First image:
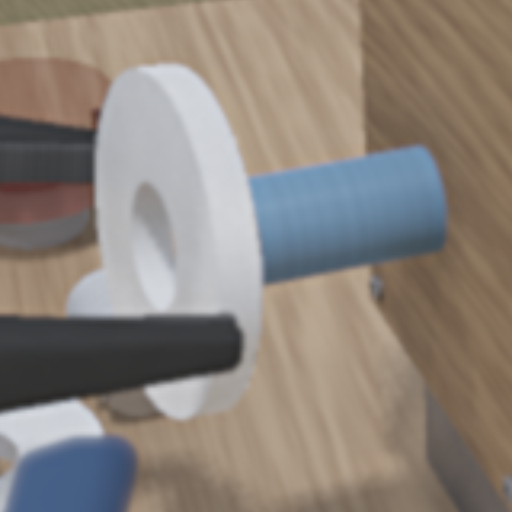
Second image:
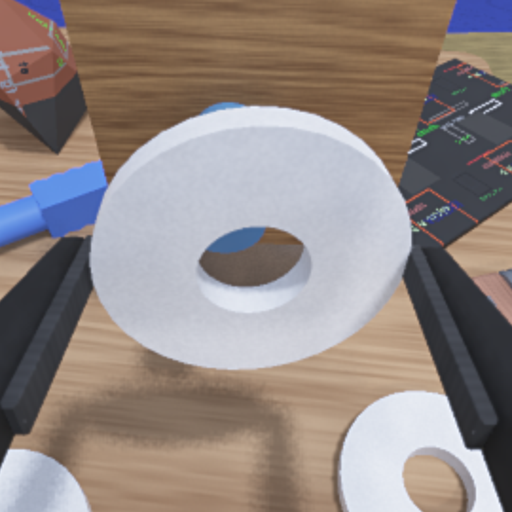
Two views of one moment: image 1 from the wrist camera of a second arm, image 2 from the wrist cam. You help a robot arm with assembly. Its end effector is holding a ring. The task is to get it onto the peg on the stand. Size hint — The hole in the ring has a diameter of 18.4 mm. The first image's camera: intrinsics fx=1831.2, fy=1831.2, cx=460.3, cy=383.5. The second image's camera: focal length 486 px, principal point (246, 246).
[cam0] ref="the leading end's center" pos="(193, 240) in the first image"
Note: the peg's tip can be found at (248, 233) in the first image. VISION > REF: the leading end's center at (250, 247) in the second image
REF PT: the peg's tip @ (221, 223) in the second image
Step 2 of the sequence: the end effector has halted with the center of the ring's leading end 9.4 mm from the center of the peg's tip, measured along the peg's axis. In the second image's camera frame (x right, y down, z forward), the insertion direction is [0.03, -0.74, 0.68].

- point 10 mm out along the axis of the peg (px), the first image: (182, 246)
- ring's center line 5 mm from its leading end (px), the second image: (253, 267)
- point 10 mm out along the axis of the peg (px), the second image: (218, 264)
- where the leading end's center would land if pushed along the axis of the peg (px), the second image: (251, 209)
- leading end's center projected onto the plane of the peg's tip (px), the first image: (256, 228)
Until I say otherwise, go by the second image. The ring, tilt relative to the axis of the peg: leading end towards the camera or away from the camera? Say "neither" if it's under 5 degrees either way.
away
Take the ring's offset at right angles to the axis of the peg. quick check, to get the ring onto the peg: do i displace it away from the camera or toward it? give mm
away from the camera, 4.1 mm
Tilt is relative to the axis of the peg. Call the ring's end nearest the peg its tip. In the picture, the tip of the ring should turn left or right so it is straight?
right
